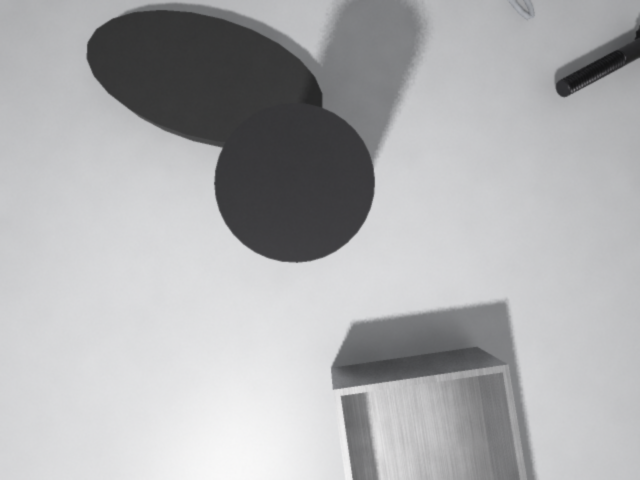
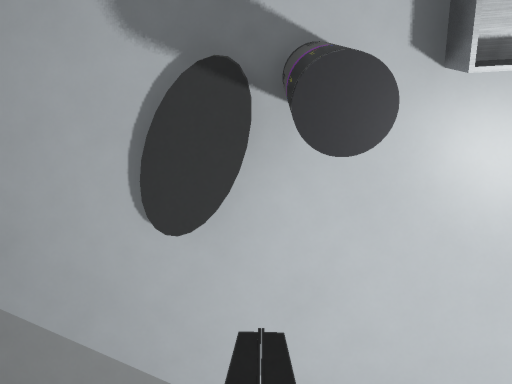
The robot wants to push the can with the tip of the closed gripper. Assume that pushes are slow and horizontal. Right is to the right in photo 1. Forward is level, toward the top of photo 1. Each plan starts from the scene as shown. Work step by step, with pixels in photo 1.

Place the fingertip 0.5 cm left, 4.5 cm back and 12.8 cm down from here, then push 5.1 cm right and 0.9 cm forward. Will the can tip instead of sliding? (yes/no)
Center of mass: (303, 207)
Path: (138, 211) to (285, 186)
The push is 12.7 cm up, and the edge of the base is 2.6 cm past the center of mass.
Tipping takes table friction over about 0.2, and most tables have more.
Answer: yes

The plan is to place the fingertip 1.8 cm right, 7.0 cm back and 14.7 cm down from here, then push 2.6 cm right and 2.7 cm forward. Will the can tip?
Center of mass: (303, 207)
Path: (220, 280) to (287, 210)
The push is 10.8 cm up, and the edge of the base is 2.6 cm past the center of mass.
Tipping takes table friction over about 0.2, and most tables have more.
Answer: Yes
